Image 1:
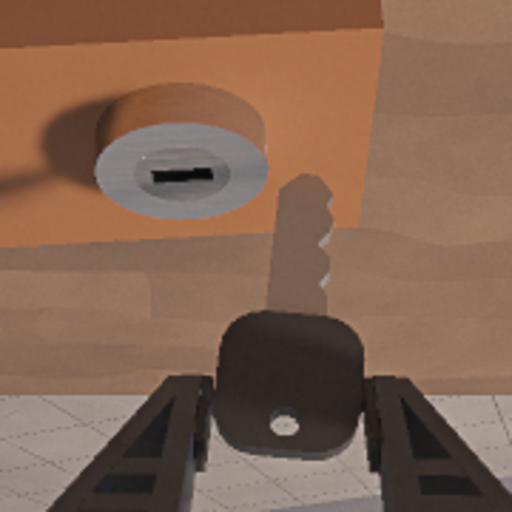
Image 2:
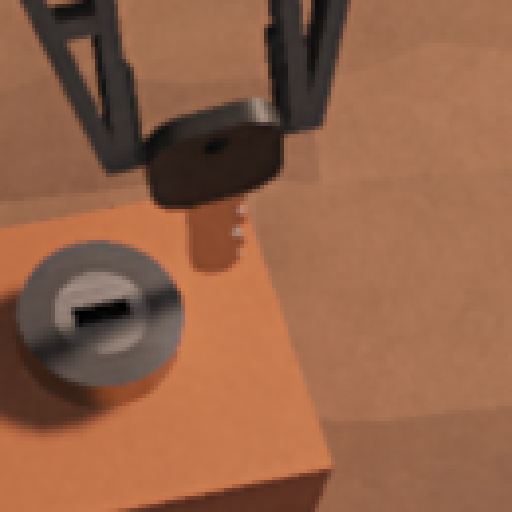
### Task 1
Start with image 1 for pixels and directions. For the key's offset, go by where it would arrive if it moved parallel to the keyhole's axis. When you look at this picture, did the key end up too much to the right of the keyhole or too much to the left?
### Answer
right

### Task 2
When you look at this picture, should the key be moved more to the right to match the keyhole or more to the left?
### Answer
left

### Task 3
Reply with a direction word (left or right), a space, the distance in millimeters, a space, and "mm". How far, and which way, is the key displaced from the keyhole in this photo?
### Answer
right 18.9 mm

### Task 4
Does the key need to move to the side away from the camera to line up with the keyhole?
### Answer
Yes

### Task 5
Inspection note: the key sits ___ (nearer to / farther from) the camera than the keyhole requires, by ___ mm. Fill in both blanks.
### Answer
Nearer to, 2.5 mm

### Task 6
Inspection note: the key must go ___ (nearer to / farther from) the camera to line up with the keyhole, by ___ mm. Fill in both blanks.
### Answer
Farther from, 2.5 mm

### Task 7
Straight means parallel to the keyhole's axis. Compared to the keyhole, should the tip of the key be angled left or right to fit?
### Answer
Left.

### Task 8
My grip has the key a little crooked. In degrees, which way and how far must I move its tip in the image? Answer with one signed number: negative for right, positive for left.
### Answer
9.0°

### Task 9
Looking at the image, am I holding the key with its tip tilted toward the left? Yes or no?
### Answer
No
